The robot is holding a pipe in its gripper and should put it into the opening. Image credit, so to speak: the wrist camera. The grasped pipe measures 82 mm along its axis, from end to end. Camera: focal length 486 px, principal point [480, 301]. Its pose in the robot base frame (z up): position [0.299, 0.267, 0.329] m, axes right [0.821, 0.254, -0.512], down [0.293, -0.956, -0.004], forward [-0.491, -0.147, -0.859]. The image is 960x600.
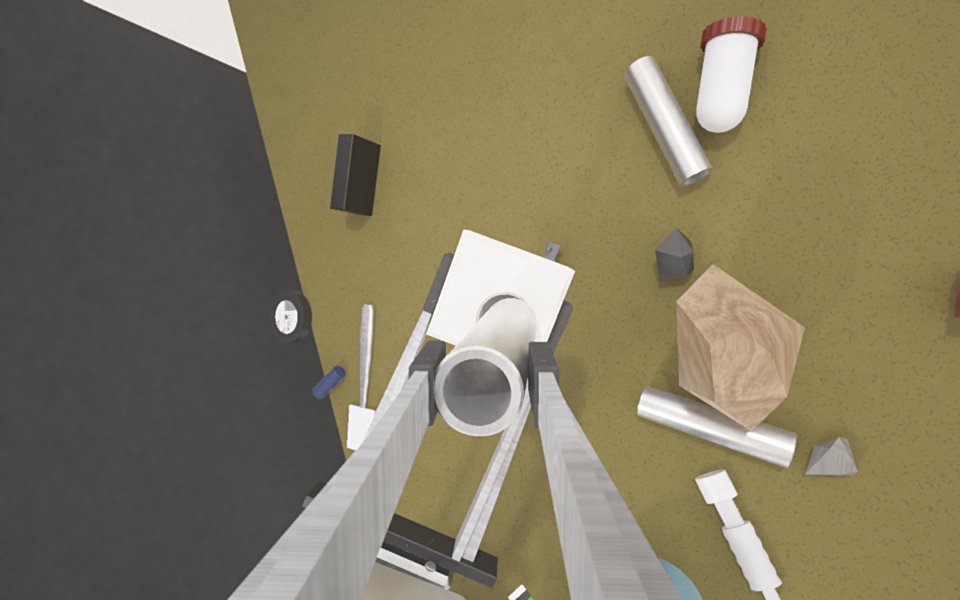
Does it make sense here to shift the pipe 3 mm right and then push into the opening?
Not yet. That move goes the wrong way. Tilt the pipe's back end 4.1° right, pivoting on its tip. Shift the pipe 3 mm left. Then push it straight in.
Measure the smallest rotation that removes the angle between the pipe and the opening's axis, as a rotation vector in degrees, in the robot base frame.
[-1, 4, 1]
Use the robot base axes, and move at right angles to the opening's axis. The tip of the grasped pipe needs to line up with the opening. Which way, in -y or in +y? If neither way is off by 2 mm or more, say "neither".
neither
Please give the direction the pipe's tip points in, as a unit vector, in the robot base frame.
[-0.40, 0.02, -0.92]
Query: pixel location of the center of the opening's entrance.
[504, 320]
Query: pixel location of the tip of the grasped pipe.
[511, 324]
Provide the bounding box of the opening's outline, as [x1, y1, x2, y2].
[478, 294, 530, 346]
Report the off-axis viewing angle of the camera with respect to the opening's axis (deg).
9.9°
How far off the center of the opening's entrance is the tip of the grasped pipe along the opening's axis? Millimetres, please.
Hard to tell when looking along the axis: roughly 0 to 15 mm. A side view would help.
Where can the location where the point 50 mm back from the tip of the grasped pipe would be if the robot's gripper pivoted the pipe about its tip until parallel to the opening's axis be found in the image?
[507, 356]
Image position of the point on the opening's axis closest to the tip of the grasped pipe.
[503, 323]
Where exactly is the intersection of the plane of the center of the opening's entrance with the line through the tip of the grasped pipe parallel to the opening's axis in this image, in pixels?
[511, 321]
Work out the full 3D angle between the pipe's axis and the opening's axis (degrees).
4.1°
